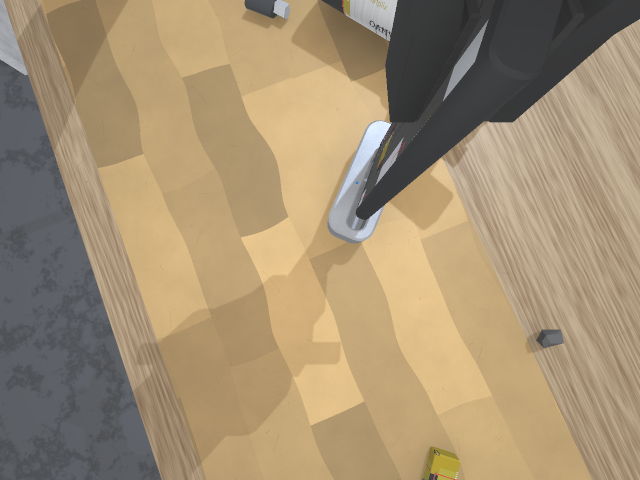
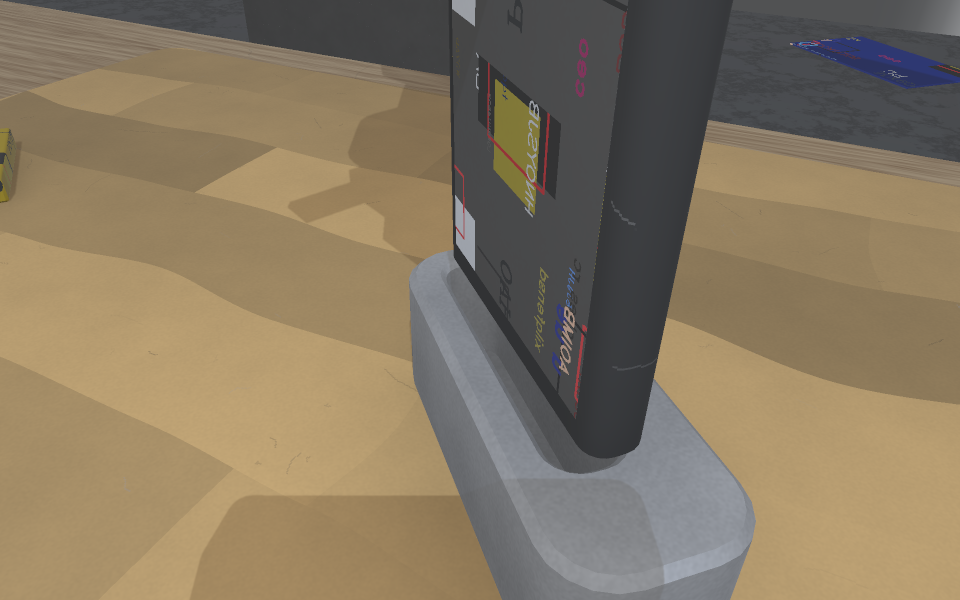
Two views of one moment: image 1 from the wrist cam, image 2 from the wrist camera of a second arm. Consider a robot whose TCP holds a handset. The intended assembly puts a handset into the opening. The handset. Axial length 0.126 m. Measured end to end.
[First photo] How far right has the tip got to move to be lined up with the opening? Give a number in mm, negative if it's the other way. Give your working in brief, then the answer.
Tip at [375, 179], opening at [370, 188]
Gap along the axis ≈ 6.2 mm
Pushed straight in, it lands at [373, 181]
Its miss has a component of 3.1 px right
Scale that way ≈ 1.42 px/mm
Offset = 3.1 / 1.42 = 2.2 mm
So: -2.2
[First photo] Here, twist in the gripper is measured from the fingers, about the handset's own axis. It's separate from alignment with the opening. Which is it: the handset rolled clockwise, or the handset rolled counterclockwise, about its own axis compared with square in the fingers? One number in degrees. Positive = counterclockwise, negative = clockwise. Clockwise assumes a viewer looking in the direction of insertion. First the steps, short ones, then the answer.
Across its tip, its midline runs from [369, 176] to [381, 181]
Square in the fingers, that would run from [368, 178] to [381, 179]
So it's rolled about 21° clockwise
So: -21
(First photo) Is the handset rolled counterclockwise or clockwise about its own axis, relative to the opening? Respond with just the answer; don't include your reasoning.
Counterclockwise
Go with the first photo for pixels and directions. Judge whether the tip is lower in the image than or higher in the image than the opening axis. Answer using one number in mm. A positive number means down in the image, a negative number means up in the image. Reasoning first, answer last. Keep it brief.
Tip at [375, 179], opening at [370, 188]
Gap along the axis ≈ 6.2 mm
Pushed straight in, it lands at [373, 181]
Its miss has a component of 6.5 px up in the image
Scale that way ≈ 1.39 px/mm
Offset = 6.5 / 1.39 = 4.7 mm
So: -4.7
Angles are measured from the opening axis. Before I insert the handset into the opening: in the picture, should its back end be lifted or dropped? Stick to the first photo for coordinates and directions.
Dropped
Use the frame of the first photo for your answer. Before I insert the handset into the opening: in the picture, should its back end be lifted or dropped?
Dropped
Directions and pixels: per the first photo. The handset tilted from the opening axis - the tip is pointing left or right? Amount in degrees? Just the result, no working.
3° left
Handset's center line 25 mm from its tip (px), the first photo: [386, 163]
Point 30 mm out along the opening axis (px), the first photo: [380, 173]
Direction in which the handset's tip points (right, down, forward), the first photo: [-0.04, 0.11, 0.99]
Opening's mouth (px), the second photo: [520, 344]
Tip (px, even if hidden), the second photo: [532, 333]
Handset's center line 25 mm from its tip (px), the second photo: [540, 208]
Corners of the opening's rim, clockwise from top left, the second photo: [440, 265], [495, 256], [633, 454], [558, 474]
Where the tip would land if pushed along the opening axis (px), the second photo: [530, 361]
